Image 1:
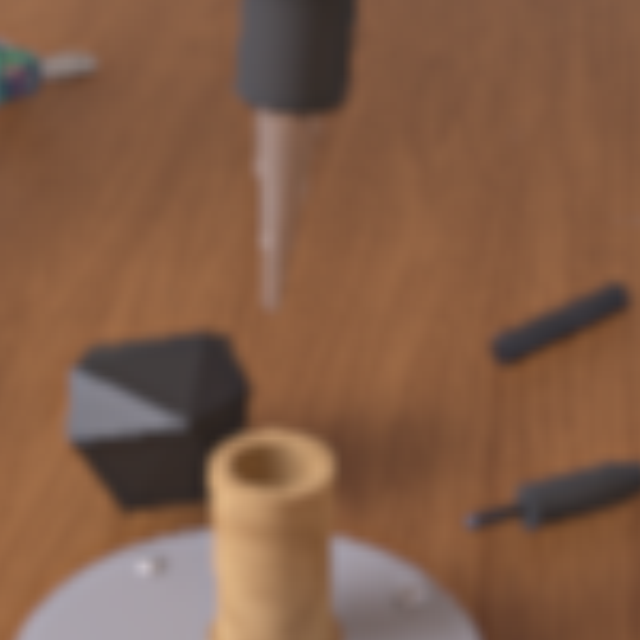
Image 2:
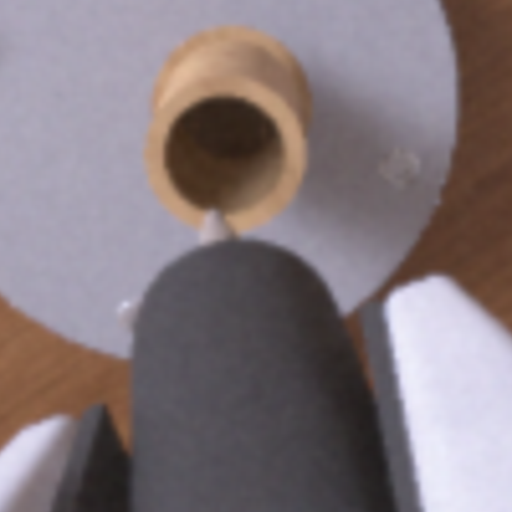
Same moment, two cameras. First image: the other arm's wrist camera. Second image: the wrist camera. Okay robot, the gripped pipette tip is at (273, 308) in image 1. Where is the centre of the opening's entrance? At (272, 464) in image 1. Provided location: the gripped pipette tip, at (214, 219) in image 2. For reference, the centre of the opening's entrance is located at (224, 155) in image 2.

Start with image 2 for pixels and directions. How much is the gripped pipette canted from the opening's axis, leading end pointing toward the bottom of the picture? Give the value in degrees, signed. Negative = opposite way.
-2
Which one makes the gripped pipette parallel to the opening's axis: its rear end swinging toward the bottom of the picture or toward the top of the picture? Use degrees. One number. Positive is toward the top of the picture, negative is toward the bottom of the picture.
2
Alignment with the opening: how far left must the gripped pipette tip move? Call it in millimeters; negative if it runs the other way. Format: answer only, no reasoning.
-0.1
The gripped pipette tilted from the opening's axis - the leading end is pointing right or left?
left
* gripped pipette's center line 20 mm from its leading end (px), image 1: (282, 194)
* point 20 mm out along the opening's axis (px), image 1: (271, 362)
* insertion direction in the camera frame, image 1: [-0.02, 0.89, 0.46]
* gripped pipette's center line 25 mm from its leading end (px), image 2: (229, 293)
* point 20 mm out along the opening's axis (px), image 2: (219, 190)
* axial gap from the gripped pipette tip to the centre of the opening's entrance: 30.5 mm
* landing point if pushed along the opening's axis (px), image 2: (223, 161)
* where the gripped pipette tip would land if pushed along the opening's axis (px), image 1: (275, 466)
